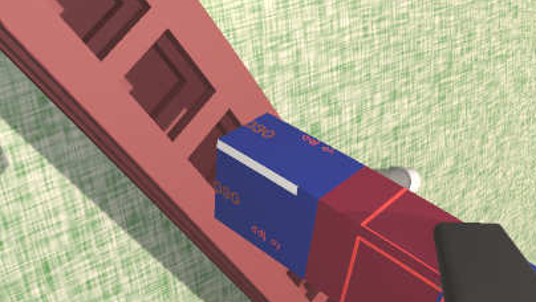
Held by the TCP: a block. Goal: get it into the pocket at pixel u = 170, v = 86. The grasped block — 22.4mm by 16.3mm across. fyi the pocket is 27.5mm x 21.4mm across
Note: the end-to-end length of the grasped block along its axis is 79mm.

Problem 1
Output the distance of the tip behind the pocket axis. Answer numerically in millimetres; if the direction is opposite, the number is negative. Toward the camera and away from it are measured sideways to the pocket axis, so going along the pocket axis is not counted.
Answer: -5.7

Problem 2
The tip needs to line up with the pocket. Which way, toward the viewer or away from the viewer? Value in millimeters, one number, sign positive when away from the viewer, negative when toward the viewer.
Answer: 5.7

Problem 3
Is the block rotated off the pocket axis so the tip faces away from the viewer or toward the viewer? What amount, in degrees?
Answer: Toward, 13°

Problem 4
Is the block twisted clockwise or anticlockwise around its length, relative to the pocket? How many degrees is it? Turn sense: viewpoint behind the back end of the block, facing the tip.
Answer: Clockwise, 30°

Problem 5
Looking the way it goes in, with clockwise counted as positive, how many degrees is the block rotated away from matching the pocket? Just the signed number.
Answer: +30

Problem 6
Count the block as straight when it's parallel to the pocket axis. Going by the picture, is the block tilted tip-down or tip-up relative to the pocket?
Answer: tip-up
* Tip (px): [240, 165]
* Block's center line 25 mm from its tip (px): [324, 217]
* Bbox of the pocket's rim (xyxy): [118, 27, 216, 142]
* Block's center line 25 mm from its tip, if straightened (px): [317, 200]
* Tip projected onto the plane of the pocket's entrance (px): [139, 121]
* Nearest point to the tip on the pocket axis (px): [275, 122]
